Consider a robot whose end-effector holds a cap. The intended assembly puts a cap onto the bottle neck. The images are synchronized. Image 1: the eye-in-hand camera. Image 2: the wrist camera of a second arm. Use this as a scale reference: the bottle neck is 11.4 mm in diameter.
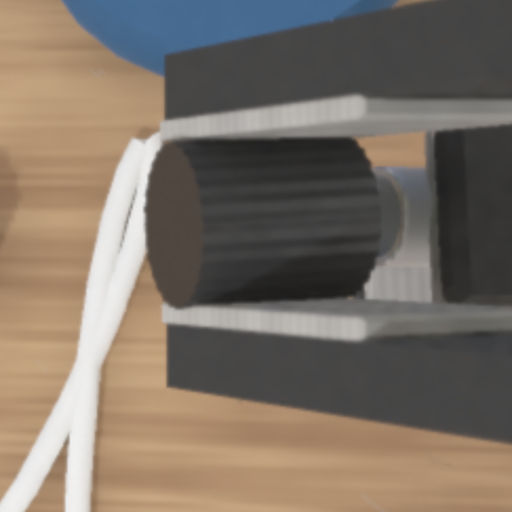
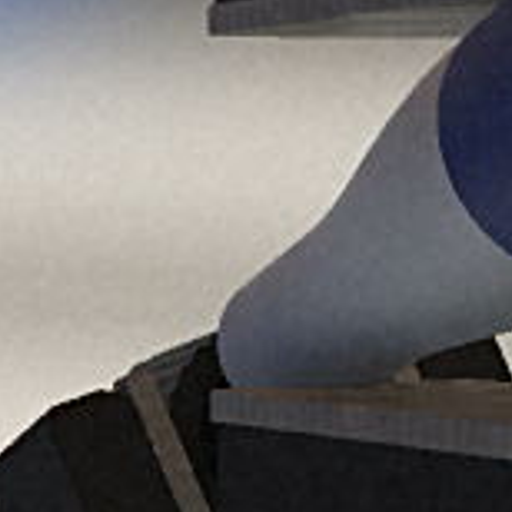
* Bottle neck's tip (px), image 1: (376, 216)
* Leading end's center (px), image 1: (343, 215)
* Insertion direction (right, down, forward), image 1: [0.94, -0.02, 0.35]
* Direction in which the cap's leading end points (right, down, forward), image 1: [0.97, -0.07, 0.22]
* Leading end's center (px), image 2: (278, 434)
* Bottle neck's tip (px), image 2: (289, 348)
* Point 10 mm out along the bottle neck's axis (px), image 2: (241, 383)
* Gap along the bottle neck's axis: 7.6 mm
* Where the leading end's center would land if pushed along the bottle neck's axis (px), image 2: (316, 409)
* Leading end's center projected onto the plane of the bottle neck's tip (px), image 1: (402, 216)
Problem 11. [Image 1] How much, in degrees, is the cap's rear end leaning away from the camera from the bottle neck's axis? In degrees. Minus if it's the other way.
7
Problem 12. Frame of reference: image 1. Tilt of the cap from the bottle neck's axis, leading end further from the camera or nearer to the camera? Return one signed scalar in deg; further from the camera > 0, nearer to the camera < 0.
-7
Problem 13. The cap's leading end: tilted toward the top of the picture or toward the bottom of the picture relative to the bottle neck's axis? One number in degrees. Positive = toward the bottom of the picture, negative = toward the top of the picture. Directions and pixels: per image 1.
-4
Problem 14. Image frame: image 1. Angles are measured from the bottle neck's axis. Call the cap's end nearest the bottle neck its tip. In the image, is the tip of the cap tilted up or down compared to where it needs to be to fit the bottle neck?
up
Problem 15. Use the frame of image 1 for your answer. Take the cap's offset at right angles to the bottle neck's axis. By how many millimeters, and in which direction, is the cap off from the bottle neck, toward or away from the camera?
4.9 mm toward the camera
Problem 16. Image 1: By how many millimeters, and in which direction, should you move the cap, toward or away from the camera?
4.9 mm away from the camera
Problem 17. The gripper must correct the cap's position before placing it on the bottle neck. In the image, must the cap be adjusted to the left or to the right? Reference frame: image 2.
To the left
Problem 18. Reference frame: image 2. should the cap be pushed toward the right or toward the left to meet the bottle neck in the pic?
toward the left
